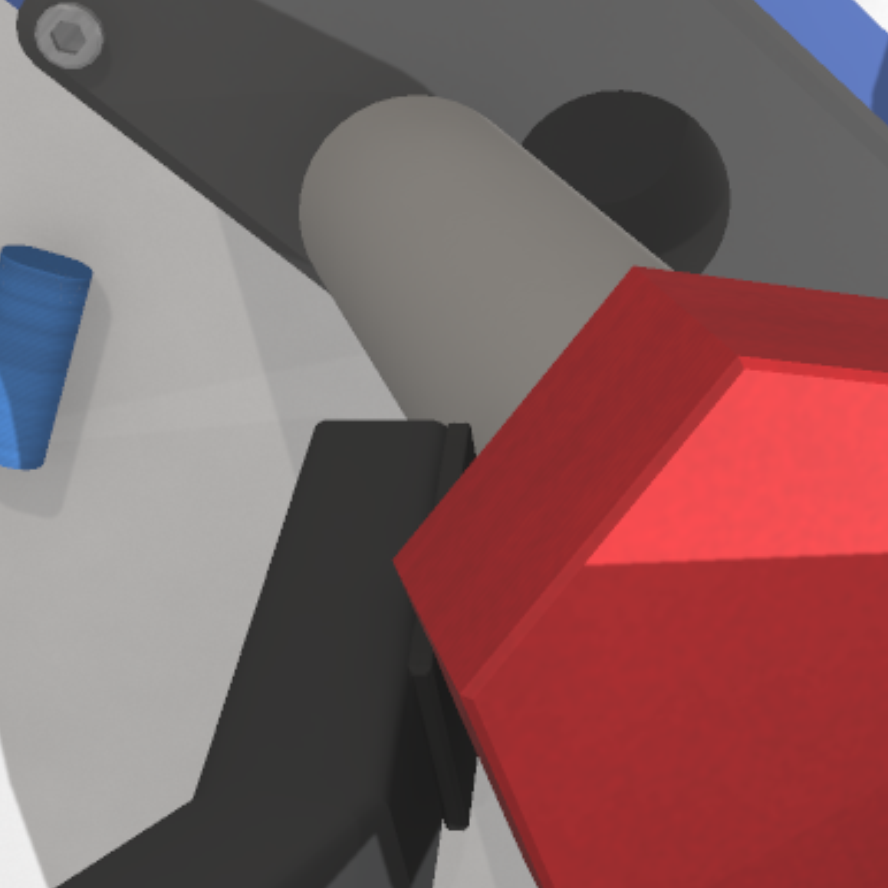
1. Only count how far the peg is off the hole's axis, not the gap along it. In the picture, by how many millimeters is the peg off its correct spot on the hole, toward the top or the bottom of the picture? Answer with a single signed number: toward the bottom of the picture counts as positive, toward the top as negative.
-1.8 mm
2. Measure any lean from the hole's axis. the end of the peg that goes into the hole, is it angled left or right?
left
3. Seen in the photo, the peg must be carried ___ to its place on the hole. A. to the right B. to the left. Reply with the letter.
A
